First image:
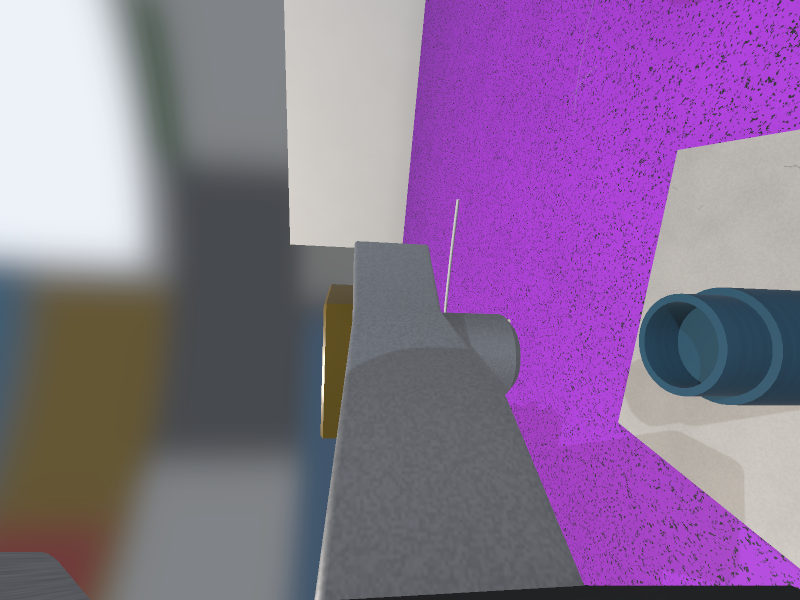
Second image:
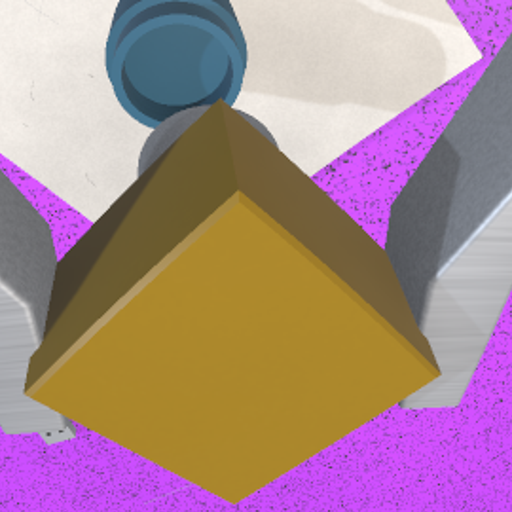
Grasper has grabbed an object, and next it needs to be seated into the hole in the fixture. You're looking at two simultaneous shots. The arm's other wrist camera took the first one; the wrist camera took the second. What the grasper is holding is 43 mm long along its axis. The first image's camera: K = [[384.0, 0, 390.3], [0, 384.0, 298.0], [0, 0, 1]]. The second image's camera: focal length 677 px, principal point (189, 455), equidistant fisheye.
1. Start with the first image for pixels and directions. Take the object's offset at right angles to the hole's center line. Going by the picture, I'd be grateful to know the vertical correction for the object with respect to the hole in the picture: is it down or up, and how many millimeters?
Up, 3.4 mm
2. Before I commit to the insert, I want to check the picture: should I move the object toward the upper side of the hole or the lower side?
Move it toward the upper side in the picture.
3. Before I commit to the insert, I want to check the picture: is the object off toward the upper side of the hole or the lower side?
It's off toward the lower side in the picture.
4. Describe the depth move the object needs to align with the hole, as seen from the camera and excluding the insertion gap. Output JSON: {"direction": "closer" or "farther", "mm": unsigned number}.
{"direction": "closer", "mm": 2.3}
